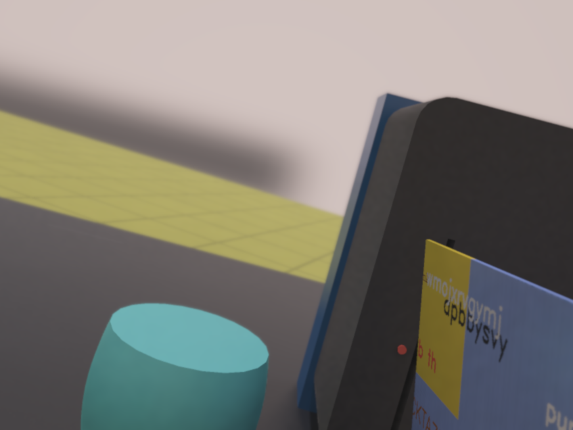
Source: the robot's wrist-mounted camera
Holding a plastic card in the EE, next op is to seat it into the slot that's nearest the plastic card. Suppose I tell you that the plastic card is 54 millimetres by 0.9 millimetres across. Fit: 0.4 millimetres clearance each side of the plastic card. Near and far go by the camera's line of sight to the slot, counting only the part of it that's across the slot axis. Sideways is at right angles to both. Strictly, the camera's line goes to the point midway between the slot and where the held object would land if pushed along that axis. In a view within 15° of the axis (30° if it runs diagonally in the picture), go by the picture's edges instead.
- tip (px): (418,363)
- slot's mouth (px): (417,353)
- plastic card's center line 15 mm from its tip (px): (444,391)
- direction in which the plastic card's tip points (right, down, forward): [-0.07, -0.06, 1.00]
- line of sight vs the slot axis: 23 degrees
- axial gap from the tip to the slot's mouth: 0.0073 m
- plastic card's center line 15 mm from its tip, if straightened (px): (435,393)
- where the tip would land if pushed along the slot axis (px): (411,351)
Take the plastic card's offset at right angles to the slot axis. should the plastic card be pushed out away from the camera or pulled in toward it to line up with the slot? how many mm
pushed out away from the camera, 1.2 mm
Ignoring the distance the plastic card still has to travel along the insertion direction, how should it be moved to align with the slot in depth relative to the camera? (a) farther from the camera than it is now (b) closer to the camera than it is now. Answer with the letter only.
a
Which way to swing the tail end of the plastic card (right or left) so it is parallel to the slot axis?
left
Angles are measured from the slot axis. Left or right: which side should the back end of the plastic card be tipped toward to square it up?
Left
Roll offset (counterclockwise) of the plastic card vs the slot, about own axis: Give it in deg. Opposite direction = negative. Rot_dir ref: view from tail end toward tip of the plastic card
+12
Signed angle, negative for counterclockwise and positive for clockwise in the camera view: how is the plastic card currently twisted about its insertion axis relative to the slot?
-12°
